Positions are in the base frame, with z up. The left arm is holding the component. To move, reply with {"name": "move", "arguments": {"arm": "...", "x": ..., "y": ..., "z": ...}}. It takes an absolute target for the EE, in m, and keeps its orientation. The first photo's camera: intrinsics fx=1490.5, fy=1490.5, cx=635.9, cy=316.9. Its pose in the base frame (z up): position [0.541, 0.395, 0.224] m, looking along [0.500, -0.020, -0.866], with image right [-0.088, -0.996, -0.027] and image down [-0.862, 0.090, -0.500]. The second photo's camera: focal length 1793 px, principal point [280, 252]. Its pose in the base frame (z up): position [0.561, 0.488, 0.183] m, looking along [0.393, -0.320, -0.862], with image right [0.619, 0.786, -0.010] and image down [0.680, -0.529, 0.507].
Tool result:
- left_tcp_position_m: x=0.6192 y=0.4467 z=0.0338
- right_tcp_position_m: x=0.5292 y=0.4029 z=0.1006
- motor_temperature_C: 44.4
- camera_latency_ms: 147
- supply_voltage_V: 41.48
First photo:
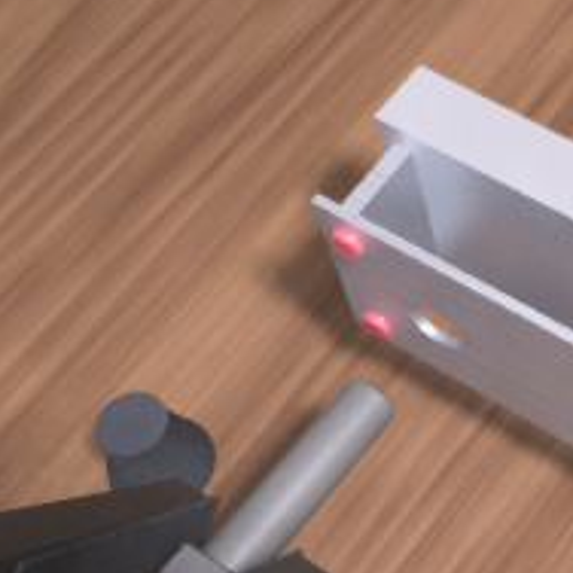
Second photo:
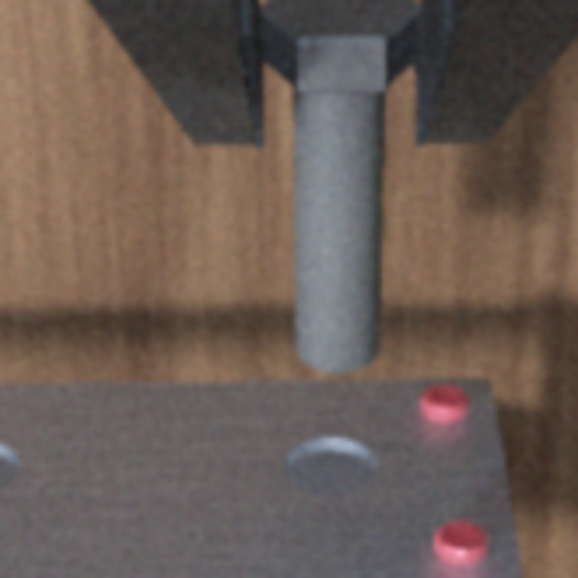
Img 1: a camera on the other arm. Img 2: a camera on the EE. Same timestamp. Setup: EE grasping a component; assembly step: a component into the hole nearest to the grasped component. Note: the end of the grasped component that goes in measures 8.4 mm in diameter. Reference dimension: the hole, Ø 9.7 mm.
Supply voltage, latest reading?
41.48 V
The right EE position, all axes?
x=0.5292 y=0.4029 z=0.1006
